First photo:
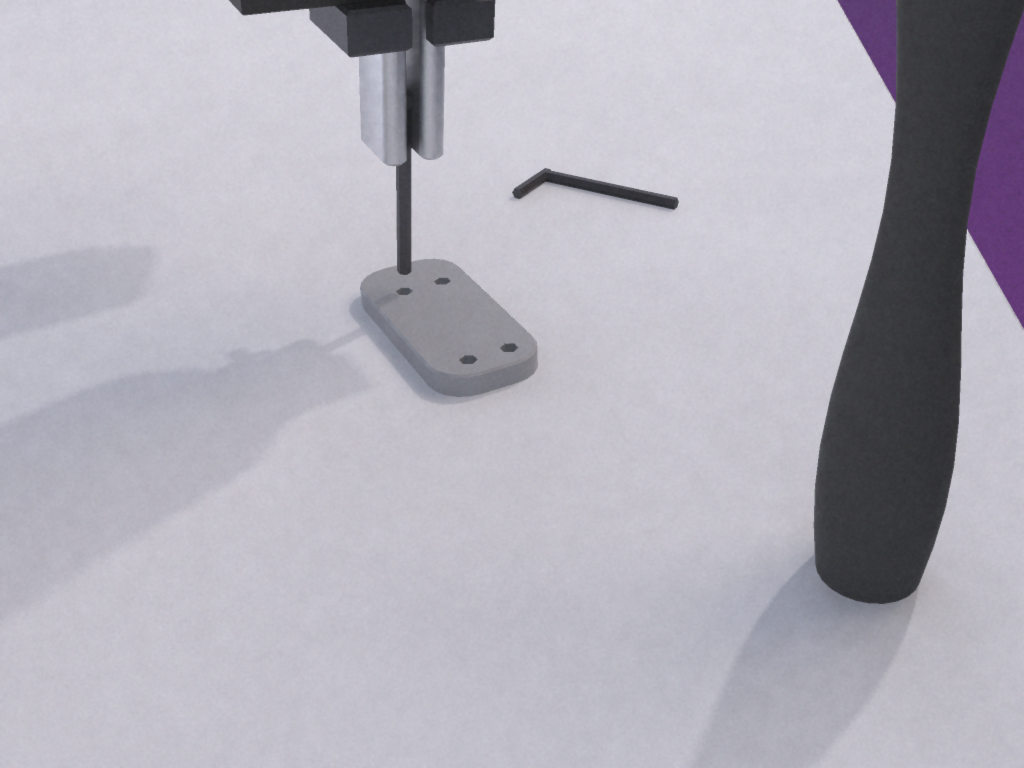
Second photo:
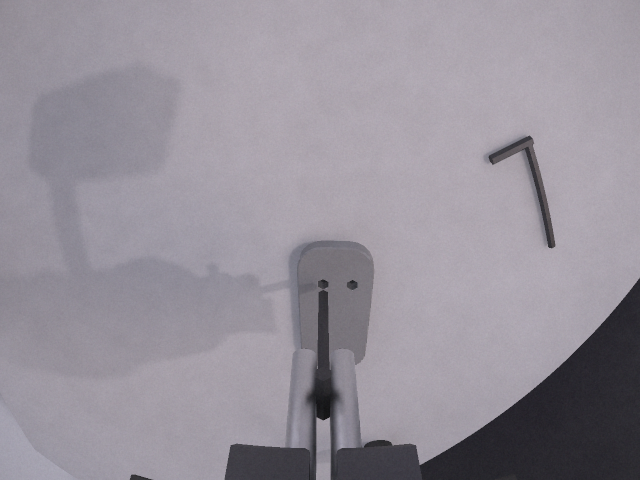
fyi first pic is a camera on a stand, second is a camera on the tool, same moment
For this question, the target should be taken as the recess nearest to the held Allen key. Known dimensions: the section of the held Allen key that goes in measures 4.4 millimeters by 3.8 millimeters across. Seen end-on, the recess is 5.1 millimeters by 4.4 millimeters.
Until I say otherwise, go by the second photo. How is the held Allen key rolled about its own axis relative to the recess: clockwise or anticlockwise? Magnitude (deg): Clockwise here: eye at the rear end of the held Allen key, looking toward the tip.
Unclear from this view: somewhere between 9 deg clockwise and 18 deg anticlockwise. I'd look again from closer, or from another side.

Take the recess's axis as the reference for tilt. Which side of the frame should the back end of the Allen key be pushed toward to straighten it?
Left

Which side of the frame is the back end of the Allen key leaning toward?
Right

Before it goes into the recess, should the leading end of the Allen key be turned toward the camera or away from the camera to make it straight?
away

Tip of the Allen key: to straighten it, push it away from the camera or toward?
Away

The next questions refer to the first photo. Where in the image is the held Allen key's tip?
(404, 272)

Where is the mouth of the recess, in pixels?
(404, 291)

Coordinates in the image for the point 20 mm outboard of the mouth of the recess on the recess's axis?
(398, 230)

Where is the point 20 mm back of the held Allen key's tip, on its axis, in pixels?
(404, 211)

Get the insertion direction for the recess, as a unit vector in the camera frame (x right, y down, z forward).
[0.04, 0.84, 0.54]

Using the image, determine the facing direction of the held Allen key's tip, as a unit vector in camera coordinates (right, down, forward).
[-0.05, 0.82, 0.57]

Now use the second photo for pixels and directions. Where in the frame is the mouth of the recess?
(323, 284)

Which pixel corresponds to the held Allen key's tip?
(323, 293)

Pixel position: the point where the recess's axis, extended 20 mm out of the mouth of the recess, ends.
(319, 314)

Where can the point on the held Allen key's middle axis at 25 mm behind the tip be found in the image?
(323, 339)

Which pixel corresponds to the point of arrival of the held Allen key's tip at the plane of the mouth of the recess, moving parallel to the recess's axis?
(324, 285)

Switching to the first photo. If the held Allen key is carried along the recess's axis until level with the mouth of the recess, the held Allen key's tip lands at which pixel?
(406, 291)

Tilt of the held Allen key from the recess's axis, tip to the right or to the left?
left
